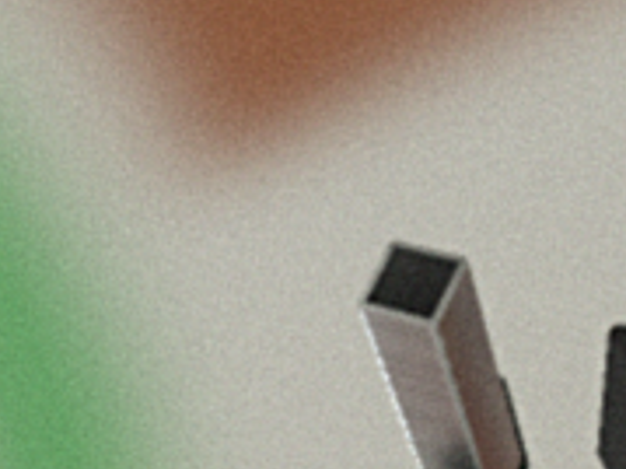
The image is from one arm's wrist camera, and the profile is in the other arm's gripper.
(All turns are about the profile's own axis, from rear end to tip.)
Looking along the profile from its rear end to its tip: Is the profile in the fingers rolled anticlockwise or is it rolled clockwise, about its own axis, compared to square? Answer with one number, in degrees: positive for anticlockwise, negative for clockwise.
14
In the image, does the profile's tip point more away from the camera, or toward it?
Toward
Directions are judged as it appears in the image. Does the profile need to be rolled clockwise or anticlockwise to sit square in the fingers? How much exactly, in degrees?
Anticlockwise, 14°
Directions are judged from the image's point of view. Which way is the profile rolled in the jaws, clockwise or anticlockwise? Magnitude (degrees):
Clockwise, 14°
